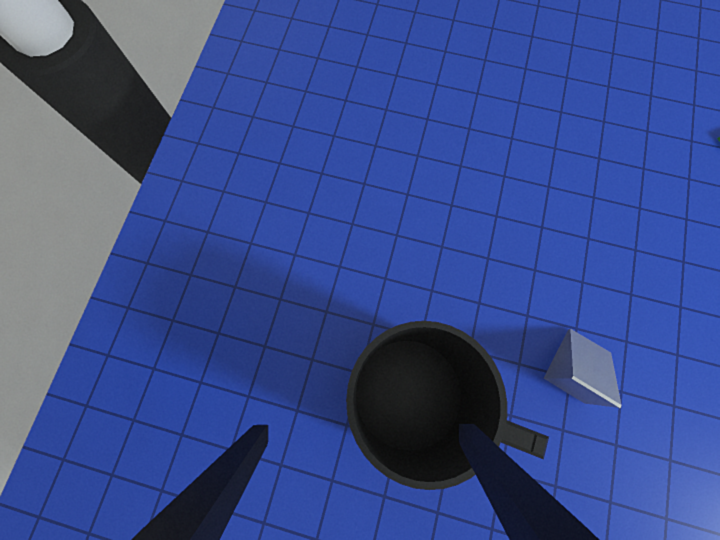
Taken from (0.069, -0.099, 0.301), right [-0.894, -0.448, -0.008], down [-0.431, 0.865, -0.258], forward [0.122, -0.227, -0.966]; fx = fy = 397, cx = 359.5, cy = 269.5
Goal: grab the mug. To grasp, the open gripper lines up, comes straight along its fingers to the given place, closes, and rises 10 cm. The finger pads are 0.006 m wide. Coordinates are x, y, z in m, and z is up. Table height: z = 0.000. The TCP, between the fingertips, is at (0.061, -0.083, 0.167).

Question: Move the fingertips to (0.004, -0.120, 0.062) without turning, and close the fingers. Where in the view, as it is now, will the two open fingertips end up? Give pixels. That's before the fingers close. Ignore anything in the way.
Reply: (427, 394) and (532, 393)

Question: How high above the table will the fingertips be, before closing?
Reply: 0.062 m

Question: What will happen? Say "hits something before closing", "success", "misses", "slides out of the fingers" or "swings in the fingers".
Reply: success
